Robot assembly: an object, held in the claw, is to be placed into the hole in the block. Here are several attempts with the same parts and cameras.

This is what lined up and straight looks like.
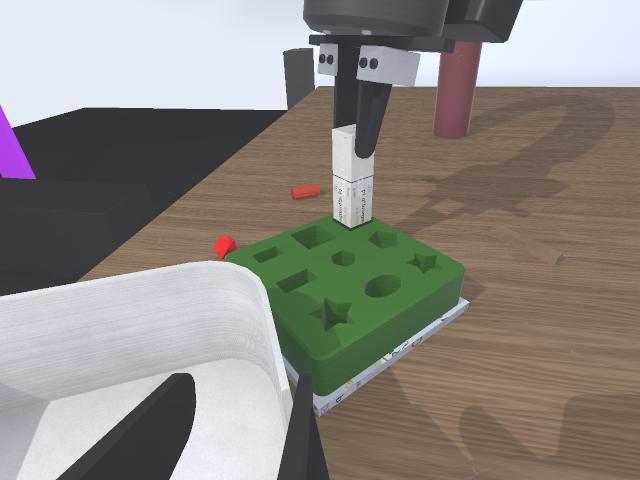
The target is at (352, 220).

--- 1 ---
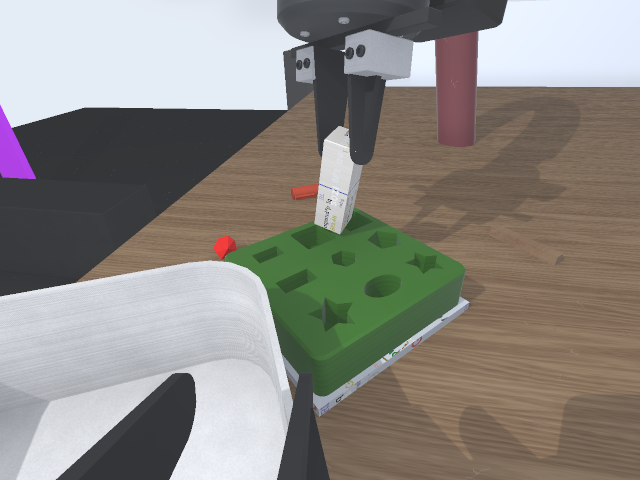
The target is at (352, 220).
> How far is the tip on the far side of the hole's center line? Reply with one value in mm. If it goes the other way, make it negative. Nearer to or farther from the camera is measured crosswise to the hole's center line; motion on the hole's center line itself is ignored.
-12.0
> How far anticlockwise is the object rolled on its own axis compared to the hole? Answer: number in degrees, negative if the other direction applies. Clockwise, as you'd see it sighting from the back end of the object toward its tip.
27
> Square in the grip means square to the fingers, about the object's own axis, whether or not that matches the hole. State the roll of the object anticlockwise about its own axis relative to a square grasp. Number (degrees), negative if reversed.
27
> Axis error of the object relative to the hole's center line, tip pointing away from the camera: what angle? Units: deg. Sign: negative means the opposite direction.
14
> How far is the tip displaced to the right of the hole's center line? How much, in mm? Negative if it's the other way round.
-13.6
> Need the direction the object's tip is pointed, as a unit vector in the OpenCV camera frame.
[-0.11, 0.70, 0.71]

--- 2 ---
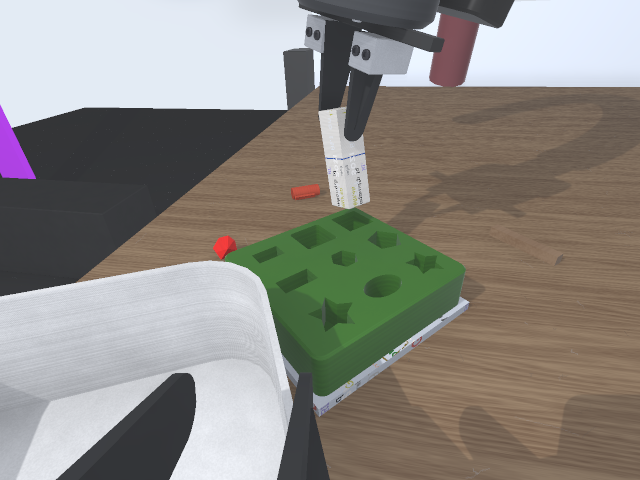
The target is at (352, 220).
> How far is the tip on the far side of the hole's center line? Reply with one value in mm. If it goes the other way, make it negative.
1.6
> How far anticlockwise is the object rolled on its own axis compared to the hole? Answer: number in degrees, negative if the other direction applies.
0
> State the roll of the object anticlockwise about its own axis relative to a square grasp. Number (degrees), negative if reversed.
-1
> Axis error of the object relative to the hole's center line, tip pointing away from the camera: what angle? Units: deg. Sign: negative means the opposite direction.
-10
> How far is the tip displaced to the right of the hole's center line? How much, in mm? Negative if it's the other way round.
-1.0
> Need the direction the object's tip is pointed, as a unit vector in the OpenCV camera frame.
[0.15, 0.92, 0.36]

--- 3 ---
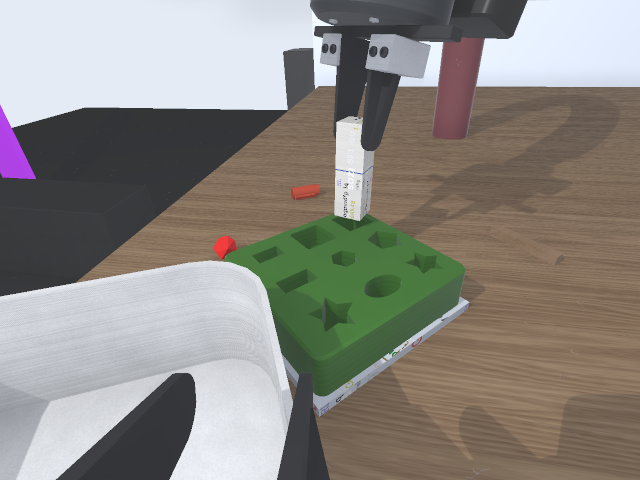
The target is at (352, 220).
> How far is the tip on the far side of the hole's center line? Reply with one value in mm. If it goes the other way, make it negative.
0.0
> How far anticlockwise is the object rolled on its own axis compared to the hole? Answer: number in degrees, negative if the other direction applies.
26
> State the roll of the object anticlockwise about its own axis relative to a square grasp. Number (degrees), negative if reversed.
26
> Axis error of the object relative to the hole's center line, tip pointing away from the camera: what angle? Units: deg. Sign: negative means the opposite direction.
-1
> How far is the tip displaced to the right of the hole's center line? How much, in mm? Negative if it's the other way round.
0.0
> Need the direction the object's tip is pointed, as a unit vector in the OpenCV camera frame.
[-0.01, 0.87, 0.50]

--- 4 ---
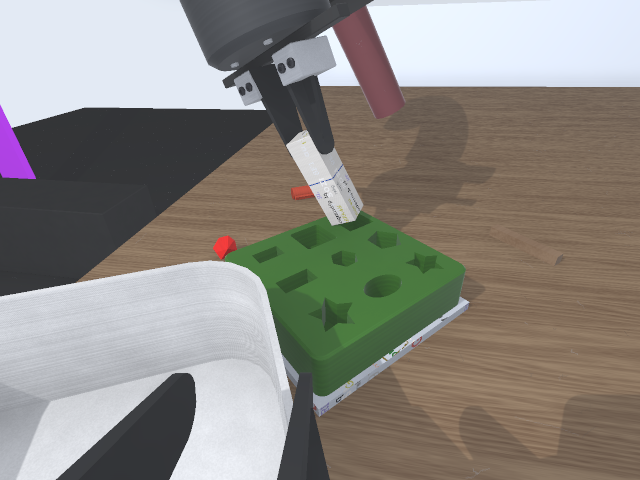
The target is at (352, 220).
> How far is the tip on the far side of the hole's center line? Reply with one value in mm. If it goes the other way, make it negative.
-2.5
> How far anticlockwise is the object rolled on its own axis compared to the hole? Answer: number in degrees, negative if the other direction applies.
29
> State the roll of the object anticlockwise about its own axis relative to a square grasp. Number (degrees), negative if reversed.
13
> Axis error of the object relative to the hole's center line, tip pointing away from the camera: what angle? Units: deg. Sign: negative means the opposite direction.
0
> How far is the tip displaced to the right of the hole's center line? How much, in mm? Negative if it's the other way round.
-3.0
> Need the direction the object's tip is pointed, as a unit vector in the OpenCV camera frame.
[0.46, 0.77, 0.44]

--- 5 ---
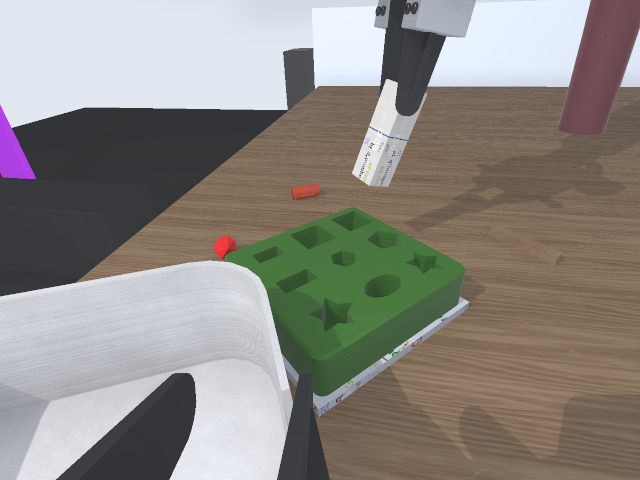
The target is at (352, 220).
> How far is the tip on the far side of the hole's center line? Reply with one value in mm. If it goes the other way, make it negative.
9.0
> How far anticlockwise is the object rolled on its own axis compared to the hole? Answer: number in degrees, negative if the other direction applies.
-2
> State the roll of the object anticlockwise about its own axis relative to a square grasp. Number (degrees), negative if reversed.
21
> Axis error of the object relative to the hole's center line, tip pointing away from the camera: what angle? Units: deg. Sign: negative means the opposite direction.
-6
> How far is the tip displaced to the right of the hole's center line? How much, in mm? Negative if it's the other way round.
11.9
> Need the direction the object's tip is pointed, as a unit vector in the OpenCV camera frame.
[-0.31, 0.84, 0.44]

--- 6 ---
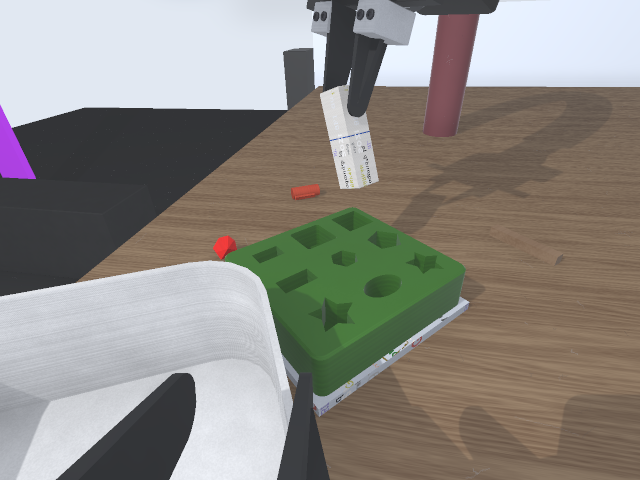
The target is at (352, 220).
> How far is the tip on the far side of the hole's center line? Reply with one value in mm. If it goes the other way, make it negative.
4.7
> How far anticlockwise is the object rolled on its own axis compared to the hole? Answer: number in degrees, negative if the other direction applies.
4
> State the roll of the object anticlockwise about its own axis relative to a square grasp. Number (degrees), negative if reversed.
4
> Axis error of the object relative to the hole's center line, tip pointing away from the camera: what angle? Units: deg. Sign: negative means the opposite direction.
-15
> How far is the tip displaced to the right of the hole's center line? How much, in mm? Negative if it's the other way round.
4.7
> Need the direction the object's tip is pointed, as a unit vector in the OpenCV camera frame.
[0.22, 0.94, 0.27]

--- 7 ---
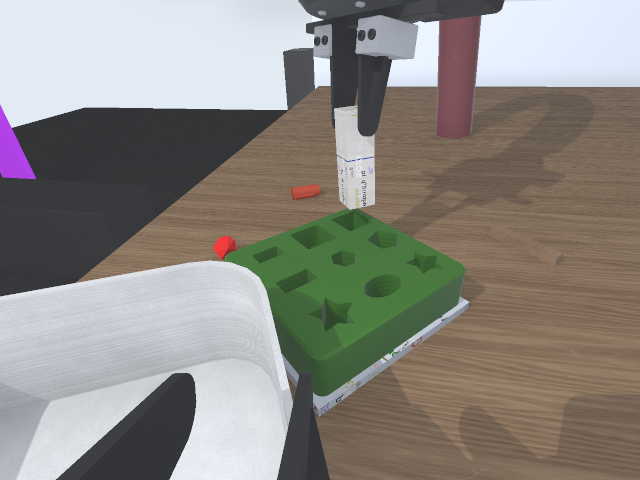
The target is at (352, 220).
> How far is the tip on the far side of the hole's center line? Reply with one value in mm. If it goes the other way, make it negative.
3.7
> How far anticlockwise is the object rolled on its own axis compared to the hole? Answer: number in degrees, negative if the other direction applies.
-18
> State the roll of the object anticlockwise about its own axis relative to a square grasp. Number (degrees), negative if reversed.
-18
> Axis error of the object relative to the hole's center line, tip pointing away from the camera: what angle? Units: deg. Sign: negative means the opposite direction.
-4
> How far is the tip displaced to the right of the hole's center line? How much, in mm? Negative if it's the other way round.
3.3
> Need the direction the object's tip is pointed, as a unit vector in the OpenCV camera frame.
[0.08, 0.88, 0.46]
